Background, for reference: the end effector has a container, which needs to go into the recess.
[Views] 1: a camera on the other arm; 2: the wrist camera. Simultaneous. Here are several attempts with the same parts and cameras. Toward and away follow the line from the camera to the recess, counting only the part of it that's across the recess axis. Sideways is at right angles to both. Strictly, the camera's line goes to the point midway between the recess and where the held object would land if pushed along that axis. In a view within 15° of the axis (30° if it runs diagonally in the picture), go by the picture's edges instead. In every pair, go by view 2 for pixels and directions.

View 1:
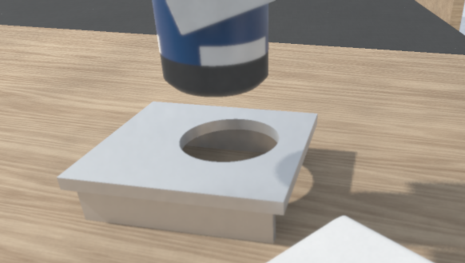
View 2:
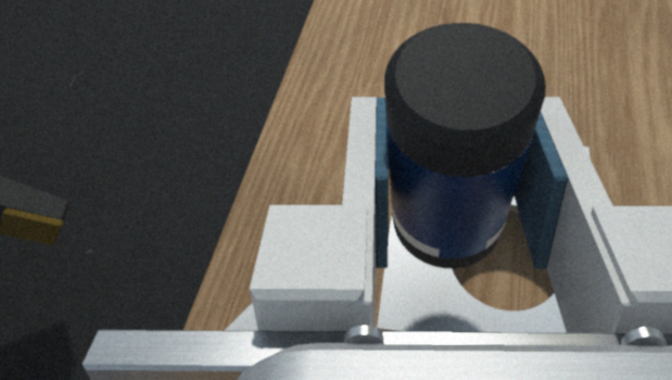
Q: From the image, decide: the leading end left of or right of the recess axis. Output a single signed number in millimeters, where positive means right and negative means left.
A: -17.2
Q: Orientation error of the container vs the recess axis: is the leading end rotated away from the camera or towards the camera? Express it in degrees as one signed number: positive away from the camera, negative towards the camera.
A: 3
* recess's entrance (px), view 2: (505, 253)
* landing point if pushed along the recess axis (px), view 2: (438, 261)

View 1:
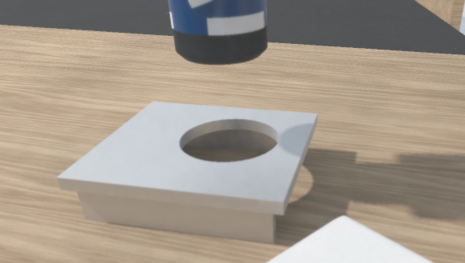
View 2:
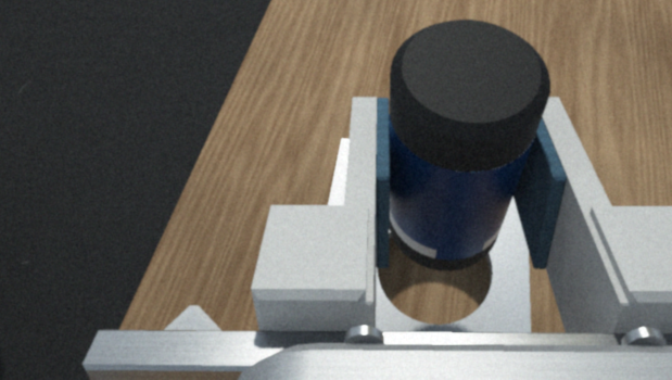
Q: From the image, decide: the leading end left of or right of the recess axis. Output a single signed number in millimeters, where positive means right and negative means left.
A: 0.0
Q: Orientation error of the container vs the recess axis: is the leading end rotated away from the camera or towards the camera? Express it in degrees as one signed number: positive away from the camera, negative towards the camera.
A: 0
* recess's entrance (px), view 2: (434, 266)
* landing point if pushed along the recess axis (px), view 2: (434, 266)

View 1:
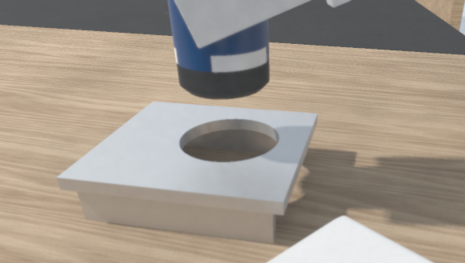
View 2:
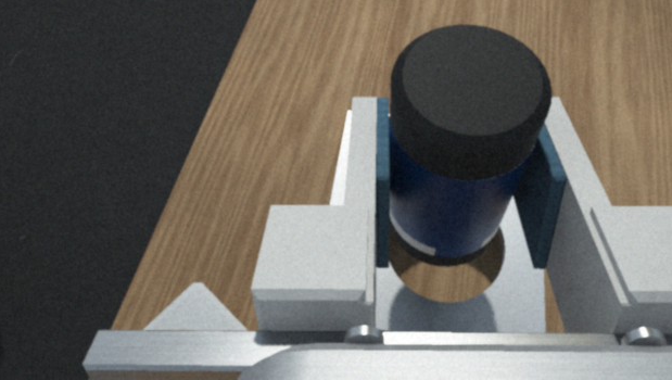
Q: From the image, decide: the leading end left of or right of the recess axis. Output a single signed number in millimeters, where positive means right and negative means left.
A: -2.5
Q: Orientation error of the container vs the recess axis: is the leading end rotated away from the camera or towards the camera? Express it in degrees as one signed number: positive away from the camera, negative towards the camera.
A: 0
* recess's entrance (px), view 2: (445, 242)
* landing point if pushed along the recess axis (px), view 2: (435, 244)

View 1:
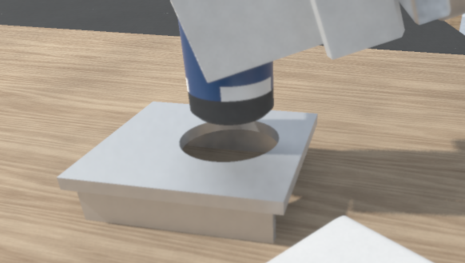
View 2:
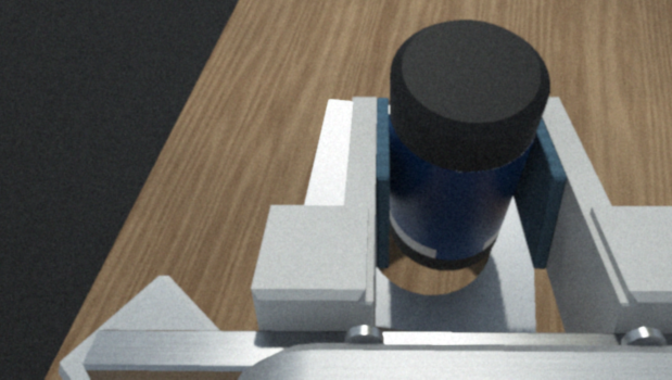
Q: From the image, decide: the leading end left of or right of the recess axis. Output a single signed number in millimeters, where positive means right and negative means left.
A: 3.0
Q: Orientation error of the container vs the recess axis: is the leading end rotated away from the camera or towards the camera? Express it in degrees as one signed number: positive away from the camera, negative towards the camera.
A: 0
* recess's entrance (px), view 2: (428, 232)
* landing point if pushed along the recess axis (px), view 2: (439, 236)
